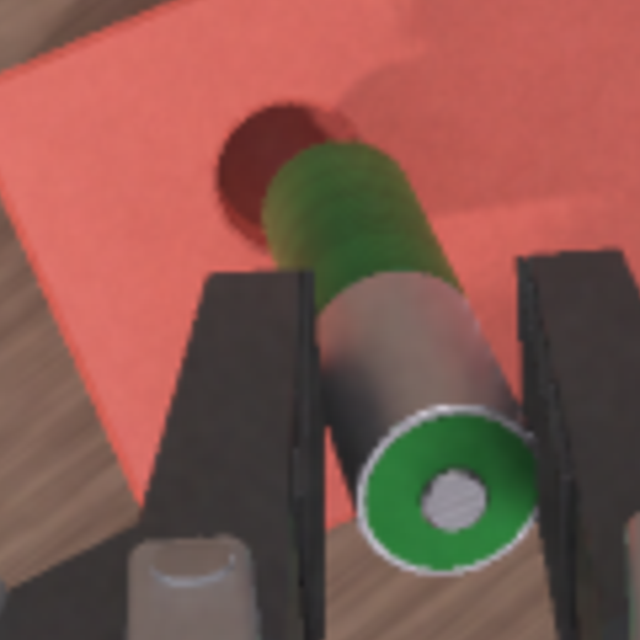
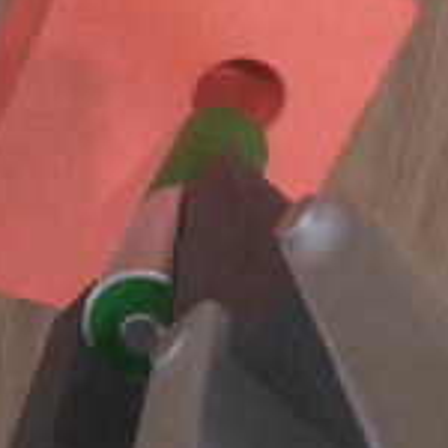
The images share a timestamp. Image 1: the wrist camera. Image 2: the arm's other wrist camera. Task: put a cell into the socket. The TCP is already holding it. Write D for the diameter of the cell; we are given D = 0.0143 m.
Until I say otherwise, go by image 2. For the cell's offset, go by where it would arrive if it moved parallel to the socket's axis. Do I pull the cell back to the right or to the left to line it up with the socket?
right
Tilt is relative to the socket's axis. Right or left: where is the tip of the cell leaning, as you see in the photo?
right
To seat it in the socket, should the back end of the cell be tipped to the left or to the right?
right
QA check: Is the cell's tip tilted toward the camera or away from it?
The tip is tilted 14° away from the camera.
